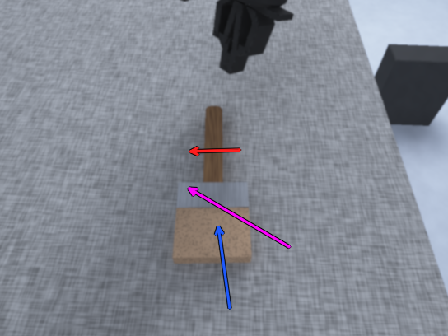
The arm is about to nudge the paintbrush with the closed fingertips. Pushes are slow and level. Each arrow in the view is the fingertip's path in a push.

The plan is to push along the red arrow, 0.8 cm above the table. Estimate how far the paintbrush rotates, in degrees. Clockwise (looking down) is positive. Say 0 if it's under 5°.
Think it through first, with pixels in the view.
The push goes from [239, 149] to [191, 151].
In the view, it goes mostly left.
The center of mass is at [213, 192].
The push's line passes above the center of mass.
Pushing left, above the center of mass, turns it counterclockwise.
Answer: -29
